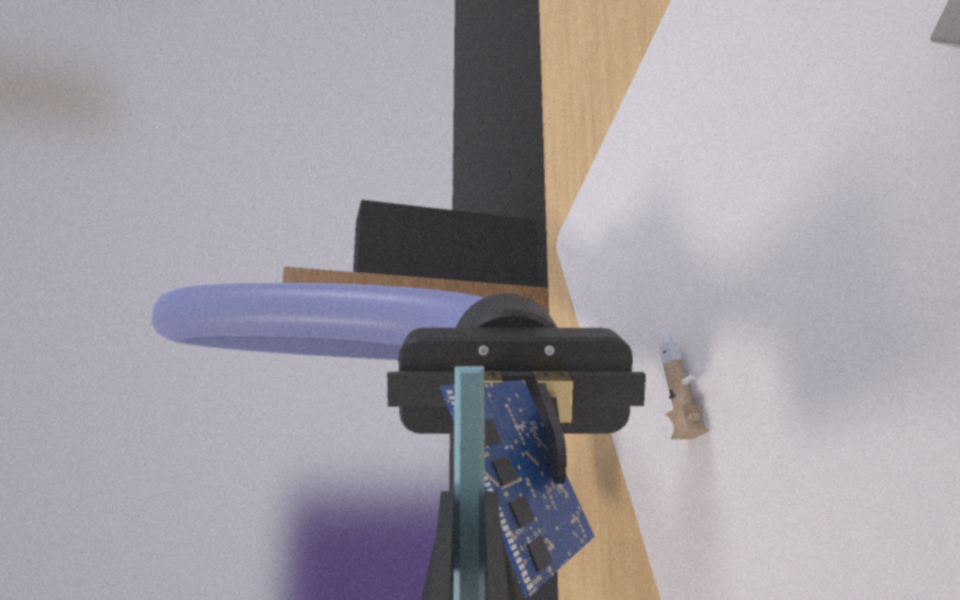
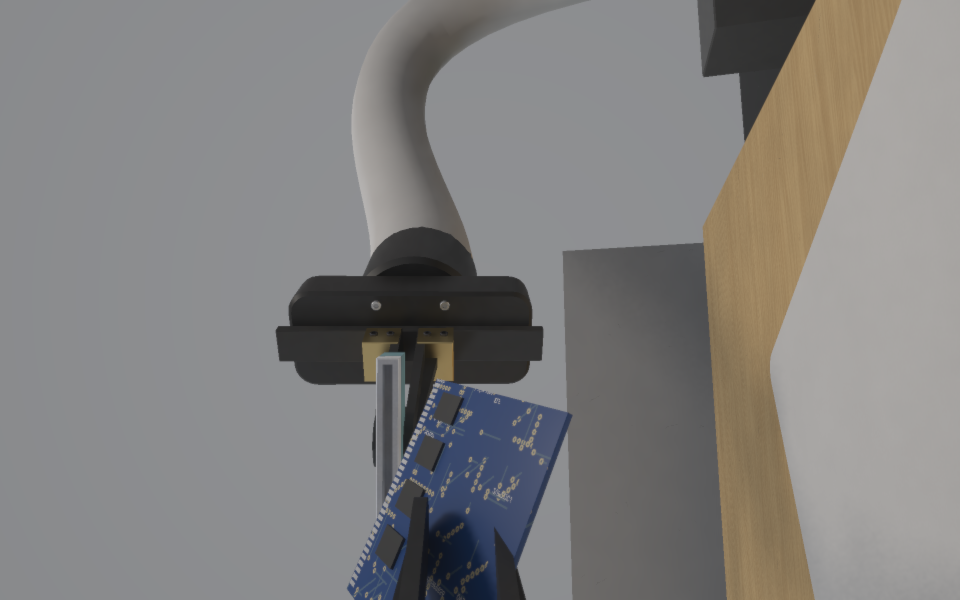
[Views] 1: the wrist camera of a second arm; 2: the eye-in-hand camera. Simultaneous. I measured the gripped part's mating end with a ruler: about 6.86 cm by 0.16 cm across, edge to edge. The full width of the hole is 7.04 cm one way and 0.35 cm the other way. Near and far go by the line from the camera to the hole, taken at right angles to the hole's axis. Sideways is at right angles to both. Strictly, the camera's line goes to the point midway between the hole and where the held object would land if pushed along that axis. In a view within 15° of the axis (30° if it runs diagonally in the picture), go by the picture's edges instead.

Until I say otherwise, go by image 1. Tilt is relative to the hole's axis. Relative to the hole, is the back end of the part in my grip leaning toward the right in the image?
Yes
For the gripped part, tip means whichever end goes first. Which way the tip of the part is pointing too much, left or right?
It points too much to the left.
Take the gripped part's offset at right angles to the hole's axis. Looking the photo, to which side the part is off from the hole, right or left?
Right
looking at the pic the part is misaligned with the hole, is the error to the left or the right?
to the right
